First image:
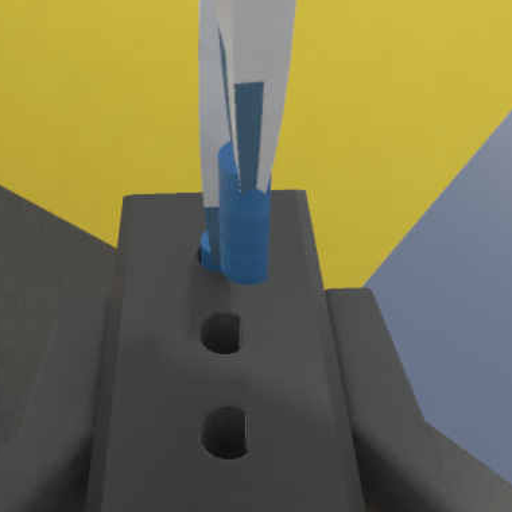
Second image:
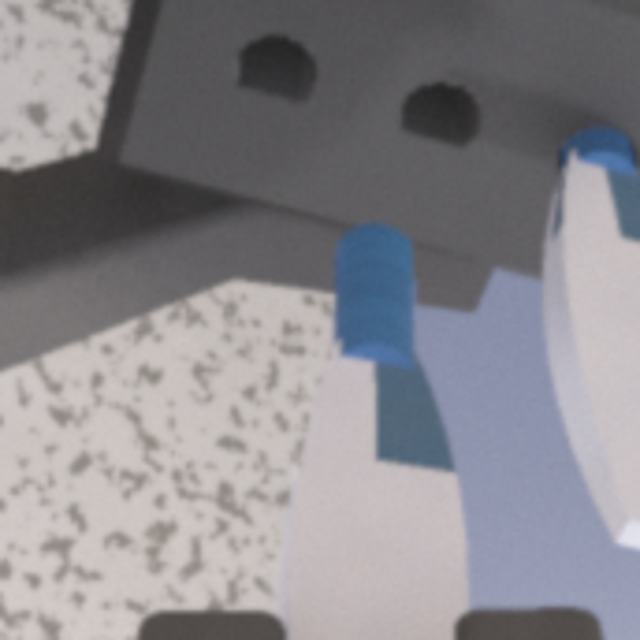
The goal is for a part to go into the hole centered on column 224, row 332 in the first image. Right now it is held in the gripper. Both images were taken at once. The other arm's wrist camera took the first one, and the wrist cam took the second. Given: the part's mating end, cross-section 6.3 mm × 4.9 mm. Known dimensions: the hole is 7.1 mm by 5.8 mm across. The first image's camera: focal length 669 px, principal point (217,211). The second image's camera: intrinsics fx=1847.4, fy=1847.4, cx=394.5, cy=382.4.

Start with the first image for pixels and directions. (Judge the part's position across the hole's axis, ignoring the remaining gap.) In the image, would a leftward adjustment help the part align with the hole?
Yes

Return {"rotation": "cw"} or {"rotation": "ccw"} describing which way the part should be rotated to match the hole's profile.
{"rotation": "cw"}

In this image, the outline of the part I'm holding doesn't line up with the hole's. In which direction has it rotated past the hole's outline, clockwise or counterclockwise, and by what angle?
Counterclockwise, 5°.

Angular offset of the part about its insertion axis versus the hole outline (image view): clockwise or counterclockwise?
counterclockwise

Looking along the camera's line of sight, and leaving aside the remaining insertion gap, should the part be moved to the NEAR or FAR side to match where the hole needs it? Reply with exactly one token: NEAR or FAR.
FAR
